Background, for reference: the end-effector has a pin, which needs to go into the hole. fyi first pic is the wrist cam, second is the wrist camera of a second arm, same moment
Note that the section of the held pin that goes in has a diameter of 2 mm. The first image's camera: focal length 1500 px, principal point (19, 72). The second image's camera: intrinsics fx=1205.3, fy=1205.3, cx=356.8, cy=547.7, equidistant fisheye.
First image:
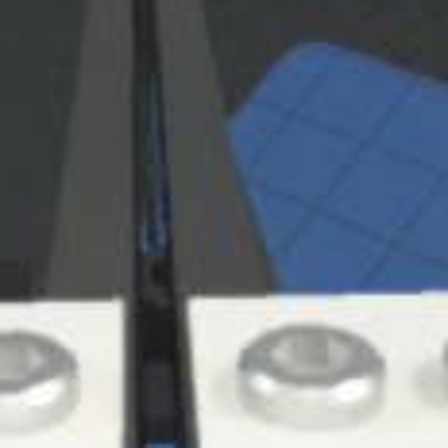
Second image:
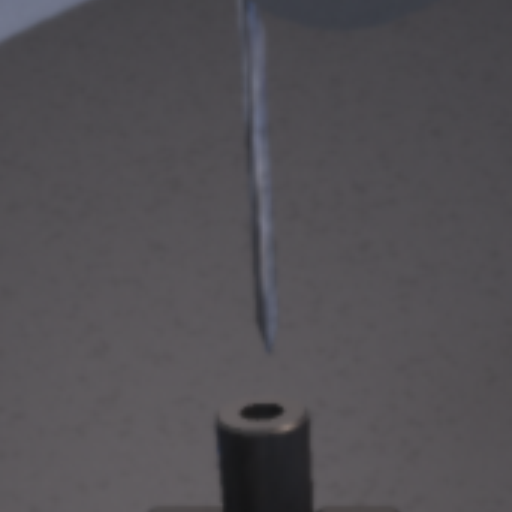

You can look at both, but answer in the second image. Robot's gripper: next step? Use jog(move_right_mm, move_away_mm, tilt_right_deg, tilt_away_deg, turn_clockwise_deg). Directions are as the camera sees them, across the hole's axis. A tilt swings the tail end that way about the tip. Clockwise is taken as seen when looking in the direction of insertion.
jog(-1.1, 1.4, 0, 0, 0)
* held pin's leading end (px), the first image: (153, 251)
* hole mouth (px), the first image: (166, 273)
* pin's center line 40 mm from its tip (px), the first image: (144, 24)
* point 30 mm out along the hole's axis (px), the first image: (161, 119)
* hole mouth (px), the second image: (261, 411)
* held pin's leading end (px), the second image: (269, 354)
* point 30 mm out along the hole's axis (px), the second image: (242, 95)
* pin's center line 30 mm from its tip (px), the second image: (251, 24)
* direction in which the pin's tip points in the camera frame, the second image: [0.03, 0.87, 0.50]
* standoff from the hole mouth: 6.3 mm
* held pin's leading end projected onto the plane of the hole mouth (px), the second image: (273, 416)
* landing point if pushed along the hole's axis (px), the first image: (154, 280)
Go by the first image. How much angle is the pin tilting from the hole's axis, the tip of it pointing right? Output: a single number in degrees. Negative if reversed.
0.0
